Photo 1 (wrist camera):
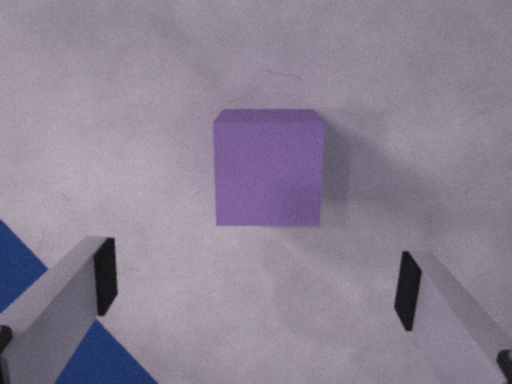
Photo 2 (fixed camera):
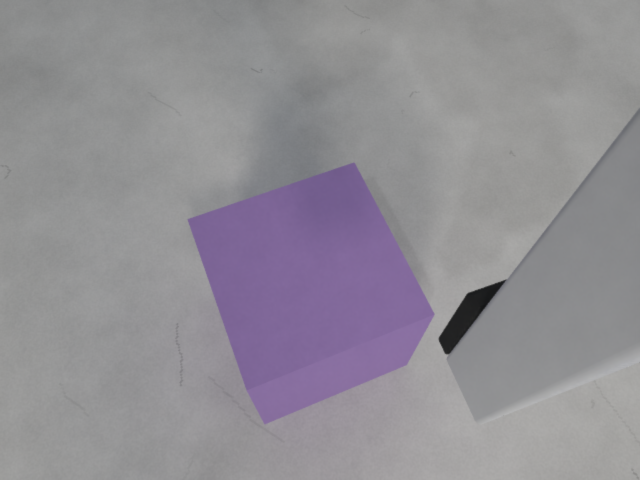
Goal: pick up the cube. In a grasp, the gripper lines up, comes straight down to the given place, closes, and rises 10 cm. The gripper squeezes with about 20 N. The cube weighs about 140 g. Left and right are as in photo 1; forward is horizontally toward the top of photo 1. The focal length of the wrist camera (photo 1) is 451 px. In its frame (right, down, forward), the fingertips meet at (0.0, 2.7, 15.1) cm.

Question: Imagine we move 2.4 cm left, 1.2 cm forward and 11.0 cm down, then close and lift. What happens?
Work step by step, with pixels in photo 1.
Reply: Open fingertips: (134, 156) and (302, 163)
Their height above the table: 2.9 cm
Way in: a finger hits the cube at (308, 156).
Answer: A finger hits the cube on the way in.

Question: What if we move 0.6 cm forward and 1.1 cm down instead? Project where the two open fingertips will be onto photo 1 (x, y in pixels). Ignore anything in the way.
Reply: (124, 236) and (390, 248)
